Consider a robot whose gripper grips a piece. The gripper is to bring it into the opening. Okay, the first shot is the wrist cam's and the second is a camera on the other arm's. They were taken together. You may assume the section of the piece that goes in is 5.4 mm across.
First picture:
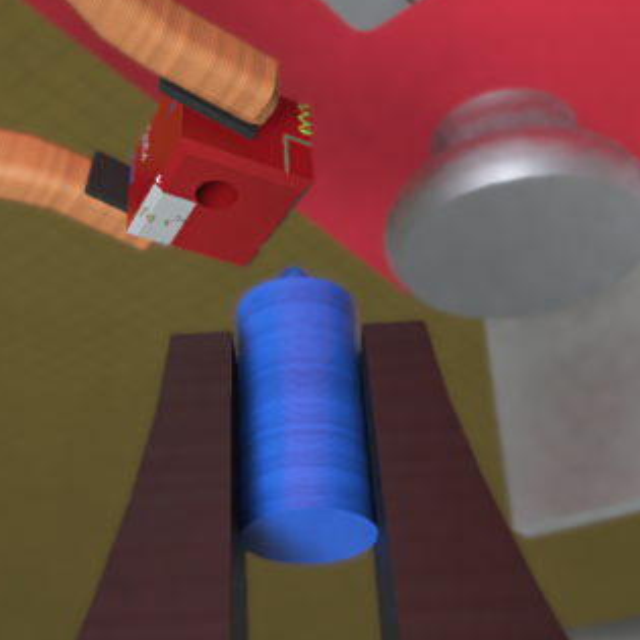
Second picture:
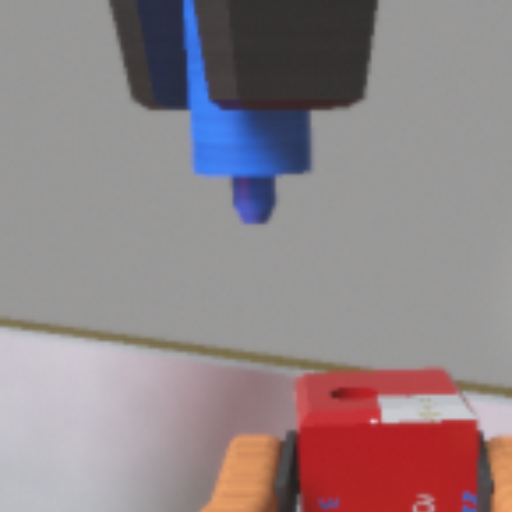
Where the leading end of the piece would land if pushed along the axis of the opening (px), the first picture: [287, 154]
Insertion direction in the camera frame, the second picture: [0.01, 0.95, 0.30]
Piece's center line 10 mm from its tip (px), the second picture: [252, 138]
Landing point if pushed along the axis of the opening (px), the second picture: [263, 385]

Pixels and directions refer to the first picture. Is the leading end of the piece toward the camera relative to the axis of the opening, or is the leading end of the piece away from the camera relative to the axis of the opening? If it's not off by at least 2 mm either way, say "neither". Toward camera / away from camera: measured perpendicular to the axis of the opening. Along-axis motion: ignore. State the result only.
Toward

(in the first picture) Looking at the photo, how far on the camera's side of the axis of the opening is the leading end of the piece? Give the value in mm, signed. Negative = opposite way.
7.6
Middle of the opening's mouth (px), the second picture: [353, 393]
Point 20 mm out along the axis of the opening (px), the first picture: [216, 308]
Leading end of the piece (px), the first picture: [293, 274]
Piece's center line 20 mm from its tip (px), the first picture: [301, 414]
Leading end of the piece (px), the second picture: [255, 222]
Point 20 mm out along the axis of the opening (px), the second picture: [350, 231]
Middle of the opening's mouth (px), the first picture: [216, 195]

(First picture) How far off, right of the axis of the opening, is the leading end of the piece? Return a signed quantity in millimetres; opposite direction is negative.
10.0

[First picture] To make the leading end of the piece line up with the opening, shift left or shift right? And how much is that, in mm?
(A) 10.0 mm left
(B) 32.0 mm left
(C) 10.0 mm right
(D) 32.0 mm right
A

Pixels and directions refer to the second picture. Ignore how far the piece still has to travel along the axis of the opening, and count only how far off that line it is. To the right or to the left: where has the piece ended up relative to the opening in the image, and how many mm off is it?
To the left, 11.4 mm

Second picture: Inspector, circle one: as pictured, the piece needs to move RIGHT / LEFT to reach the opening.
Right
